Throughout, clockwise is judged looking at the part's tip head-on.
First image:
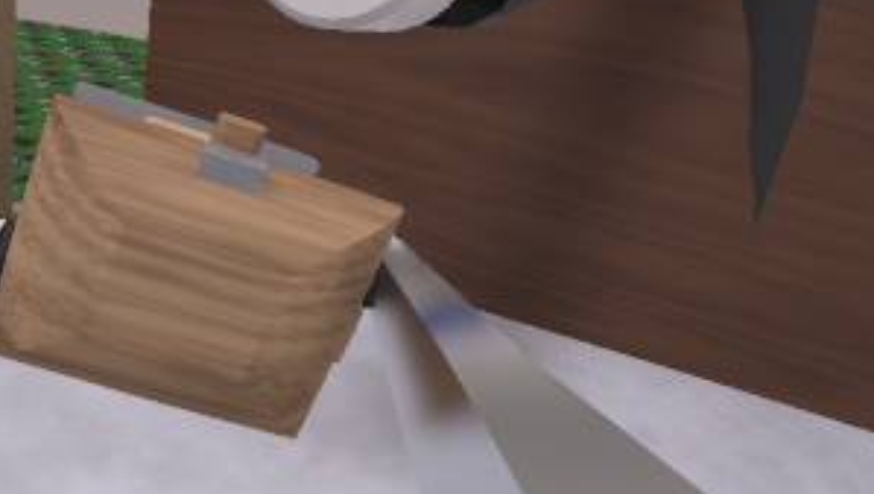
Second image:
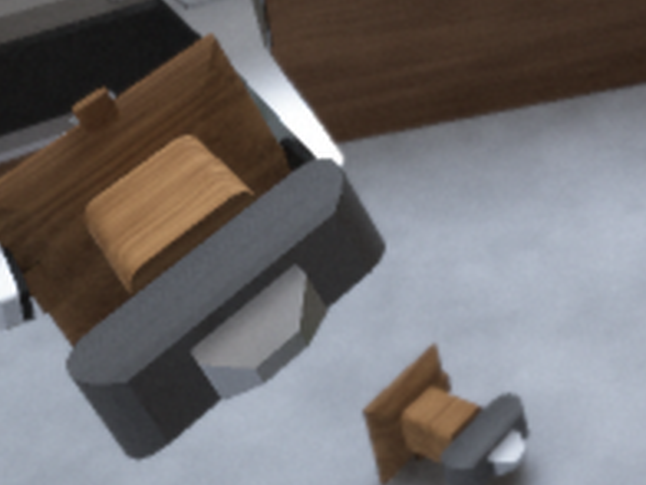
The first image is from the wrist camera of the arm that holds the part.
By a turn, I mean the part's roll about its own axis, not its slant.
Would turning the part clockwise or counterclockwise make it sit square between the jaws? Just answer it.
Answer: Clockwise
